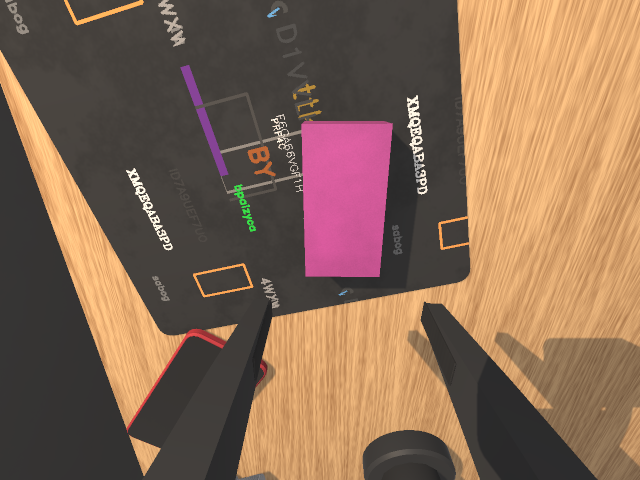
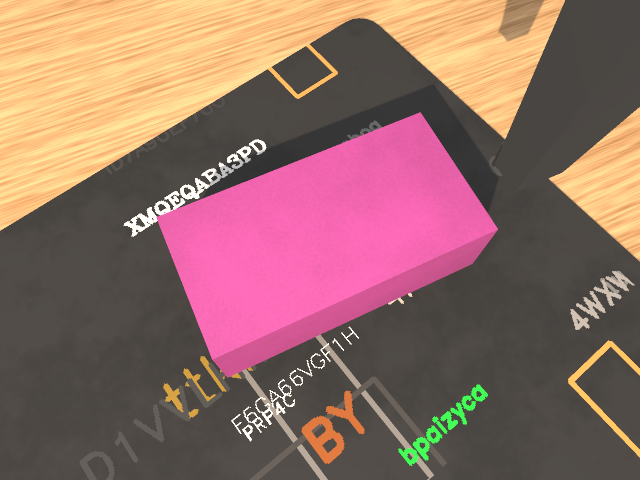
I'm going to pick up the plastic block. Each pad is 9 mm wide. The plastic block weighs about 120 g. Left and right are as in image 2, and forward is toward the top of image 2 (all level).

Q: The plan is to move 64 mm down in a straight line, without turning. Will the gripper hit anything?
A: No.
